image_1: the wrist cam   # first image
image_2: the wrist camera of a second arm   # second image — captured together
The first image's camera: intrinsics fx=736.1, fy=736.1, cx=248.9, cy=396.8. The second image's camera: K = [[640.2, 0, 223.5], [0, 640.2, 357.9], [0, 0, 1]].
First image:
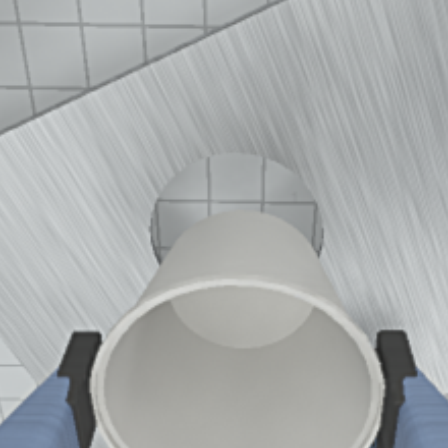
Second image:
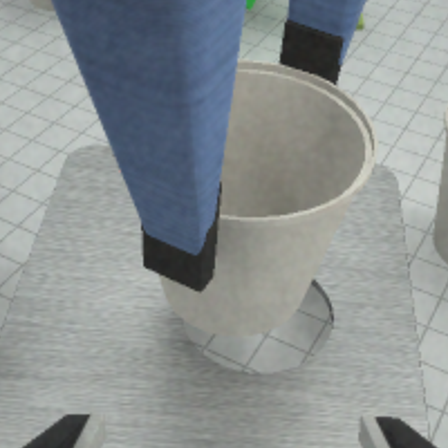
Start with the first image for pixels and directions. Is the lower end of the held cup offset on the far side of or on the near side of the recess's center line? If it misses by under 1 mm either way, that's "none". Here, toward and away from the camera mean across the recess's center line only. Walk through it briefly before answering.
The first image: leading end at [242, 284], recess at [236, 237]
The second image: leading end at [233, 281], recess at [257, 311]
Let g be the gap along the axis, d the offset away from the first image's camera, and s the offset to the right in the first image
s ≈ 2.3 mm
In the first image it looks 12.1 mm out along the axis: 0.47 g + 0.88 d - 0.01 s = 12.1
In the second image it looks 8.5 mm out along the axis: 0.66 g + 0.33 d - 0.68 s = 8.5
Solving: g = 11.4 mm, d = 7.7 mm
Final answer: Far side

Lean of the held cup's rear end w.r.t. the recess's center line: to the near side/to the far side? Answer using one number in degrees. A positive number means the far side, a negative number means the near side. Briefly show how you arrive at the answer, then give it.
Leading end at [242, 284]
50 mm back along its center line: [237, 402]
If it were straight, that would be at [237, 406]
The difference has a component of 3.8 px to the near side
At about 3.5 px/mm, that's 3.8 / 3.5 = 1.1 mm
Its rear end leans asin(1.1 / 50) = 1° that way, so its leading end points to the far side
Final answer: -1

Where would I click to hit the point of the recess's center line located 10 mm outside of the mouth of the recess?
[235, 255]

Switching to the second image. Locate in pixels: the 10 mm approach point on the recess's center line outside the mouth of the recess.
[259, 289]

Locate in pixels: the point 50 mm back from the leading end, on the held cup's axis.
[244, 136]

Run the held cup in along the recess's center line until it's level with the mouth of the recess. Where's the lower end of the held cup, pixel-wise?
[232, 306]

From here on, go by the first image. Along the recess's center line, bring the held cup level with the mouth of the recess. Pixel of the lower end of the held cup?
[243, 262]

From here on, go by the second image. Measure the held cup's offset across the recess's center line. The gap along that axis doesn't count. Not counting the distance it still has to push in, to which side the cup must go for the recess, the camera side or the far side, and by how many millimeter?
To the camera side, 1.5 mm.

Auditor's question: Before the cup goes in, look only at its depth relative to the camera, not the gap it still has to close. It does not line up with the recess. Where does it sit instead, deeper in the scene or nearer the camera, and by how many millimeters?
Deeper in the scene, 1.5 mm
